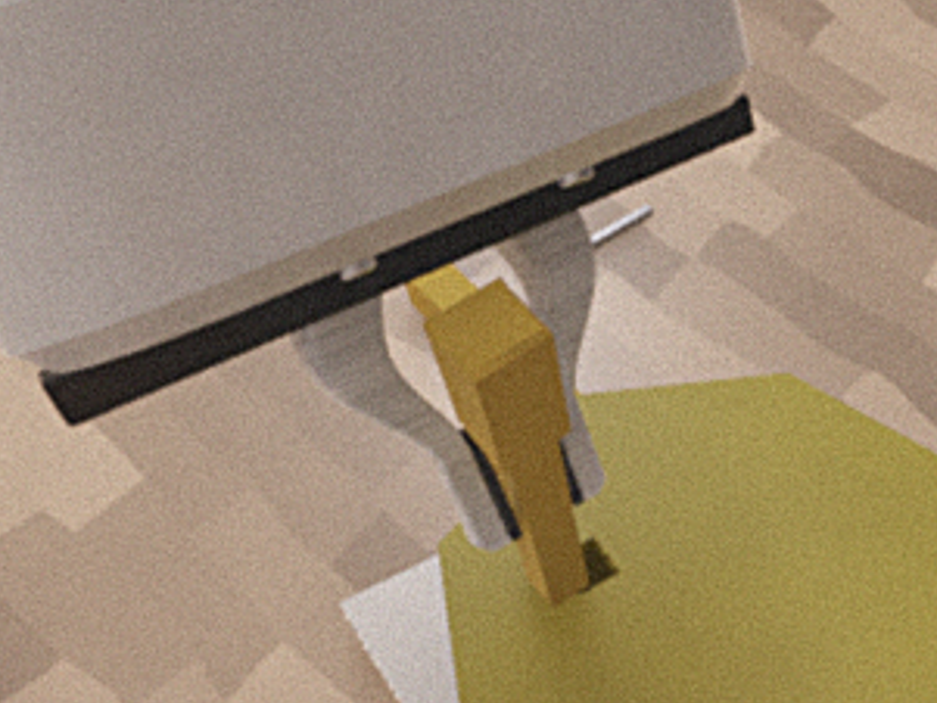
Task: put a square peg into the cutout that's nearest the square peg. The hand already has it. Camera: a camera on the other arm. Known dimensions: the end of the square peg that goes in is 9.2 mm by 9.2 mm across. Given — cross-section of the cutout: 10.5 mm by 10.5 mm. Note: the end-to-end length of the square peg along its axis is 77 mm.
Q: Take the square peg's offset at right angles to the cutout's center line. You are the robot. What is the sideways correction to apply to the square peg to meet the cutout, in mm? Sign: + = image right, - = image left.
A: +6 mm
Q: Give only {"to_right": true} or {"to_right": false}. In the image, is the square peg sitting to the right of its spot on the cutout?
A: {"to_right": false}
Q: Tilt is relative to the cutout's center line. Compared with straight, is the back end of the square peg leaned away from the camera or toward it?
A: Toward the camera
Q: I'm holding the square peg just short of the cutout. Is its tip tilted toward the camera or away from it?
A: Away from the camera.
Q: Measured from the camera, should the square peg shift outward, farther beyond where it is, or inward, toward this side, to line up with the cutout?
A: Outward
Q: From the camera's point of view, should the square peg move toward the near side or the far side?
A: Toward the far side.
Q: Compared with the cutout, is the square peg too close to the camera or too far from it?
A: Too close
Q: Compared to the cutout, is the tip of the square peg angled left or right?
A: Right.
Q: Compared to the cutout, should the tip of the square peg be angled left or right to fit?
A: Left.
